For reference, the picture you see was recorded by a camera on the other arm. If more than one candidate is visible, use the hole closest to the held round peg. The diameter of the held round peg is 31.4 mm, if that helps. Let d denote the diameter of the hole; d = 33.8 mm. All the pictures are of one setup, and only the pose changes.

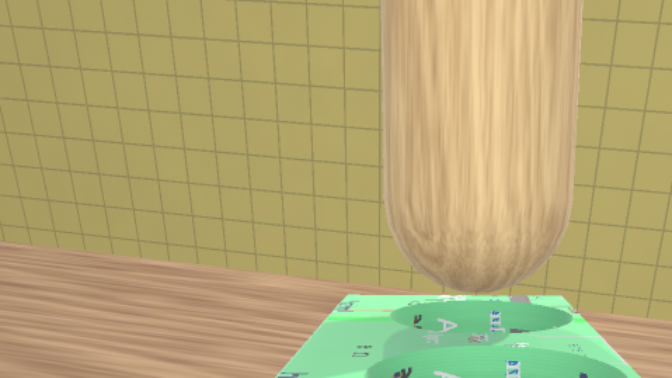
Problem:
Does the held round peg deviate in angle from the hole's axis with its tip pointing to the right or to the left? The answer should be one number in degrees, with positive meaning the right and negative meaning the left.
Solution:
0.0
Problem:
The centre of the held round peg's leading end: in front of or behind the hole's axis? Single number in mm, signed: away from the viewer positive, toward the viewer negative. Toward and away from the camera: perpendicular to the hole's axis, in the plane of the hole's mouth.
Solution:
-7.6
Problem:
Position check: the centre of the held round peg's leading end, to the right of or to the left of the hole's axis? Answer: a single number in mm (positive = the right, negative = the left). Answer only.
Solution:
-0.9
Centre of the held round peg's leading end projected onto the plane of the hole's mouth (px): (475, 322)
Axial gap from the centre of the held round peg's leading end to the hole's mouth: 5.7 mm

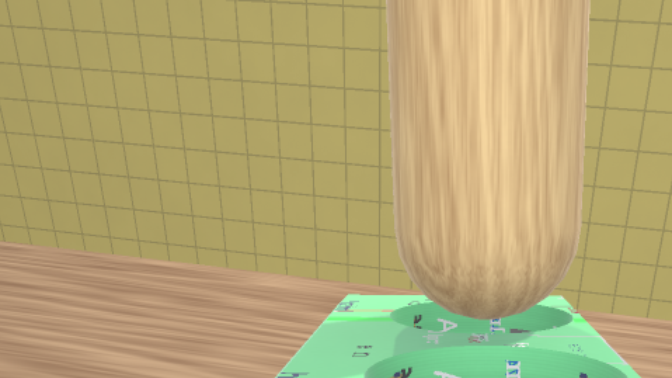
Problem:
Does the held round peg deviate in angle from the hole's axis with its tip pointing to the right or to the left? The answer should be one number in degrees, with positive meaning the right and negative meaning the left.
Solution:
1.1
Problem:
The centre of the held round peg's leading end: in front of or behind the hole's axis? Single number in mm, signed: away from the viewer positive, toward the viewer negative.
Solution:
-6.6
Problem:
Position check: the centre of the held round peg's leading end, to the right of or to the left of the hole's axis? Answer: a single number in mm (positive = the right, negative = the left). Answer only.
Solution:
1.1
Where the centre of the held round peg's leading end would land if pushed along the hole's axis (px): (486, 321)
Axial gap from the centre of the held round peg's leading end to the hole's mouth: 1.1 mm

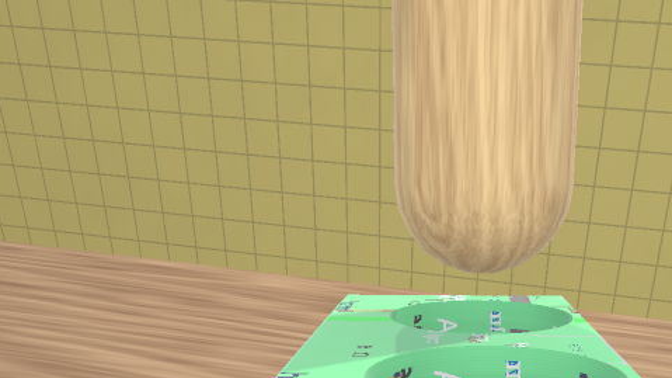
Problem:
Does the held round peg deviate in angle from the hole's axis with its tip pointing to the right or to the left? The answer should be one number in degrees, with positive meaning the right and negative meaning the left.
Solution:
0.0
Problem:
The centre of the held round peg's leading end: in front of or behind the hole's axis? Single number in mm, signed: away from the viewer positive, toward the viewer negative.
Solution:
0.0
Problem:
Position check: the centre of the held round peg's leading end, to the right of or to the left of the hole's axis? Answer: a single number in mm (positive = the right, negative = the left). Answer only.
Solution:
0.0
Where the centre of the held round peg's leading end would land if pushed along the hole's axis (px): (480, 315)
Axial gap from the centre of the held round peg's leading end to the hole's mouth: 8.1 mm

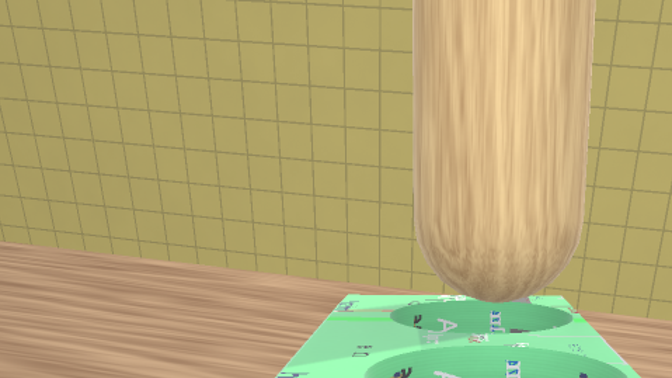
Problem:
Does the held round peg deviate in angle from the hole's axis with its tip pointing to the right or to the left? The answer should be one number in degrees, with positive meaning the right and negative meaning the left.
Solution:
0.0
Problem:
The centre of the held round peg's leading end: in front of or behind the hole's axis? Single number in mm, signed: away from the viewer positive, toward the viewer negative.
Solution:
5.7
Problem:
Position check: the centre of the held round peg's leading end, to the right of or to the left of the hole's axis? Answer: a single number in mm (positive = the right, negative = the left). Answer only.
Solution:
2.8
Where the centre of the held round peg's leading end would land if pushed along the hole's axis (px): (495, 309)
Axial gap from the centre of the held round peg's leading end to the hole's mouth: 1.9 mm

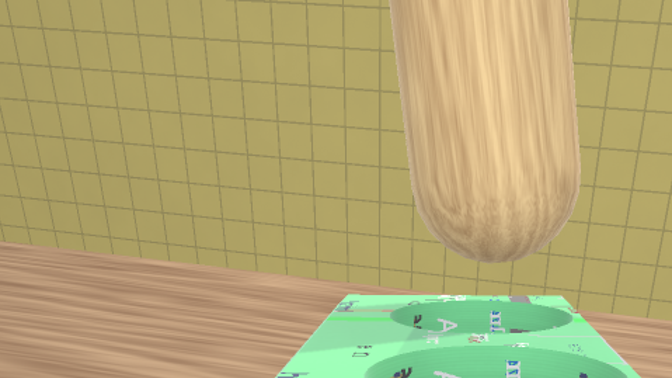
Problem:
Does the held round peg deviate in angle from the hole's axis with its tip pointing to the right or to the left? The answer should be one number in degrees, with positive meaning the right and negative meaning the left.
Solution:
7.2
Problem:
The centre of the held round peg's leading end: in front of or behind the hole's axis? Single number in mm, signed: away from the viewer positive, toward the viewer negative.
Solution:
6.7
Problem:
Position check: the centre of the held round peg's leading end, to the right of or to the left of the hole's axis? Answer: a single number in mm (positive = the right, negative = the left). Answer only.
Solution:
4.0
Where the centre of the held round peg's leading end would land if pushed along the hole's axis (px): (502, 309)
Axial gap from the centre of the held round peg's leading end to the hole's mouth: 9.2 mm

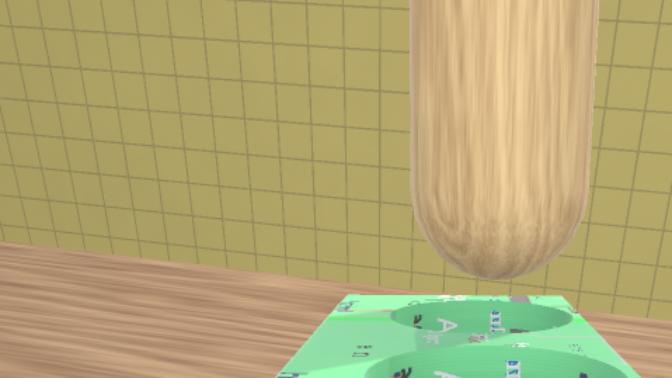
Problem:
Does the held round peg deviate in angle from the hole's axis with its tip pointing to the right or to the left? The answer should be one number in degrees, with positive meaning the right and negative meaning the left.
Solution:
0.0
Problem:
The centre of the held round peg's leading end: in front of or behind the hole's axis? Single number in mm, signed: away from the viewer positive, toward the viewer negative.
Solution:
0.9
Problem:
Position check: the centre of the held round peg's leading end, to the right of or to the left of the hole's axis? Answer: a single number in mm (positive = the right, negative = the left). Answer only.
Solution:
2.8
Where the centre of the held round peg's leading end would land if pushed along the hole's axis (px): (495, 314)
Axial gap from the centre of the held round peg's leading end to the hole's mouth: 6.9 mm
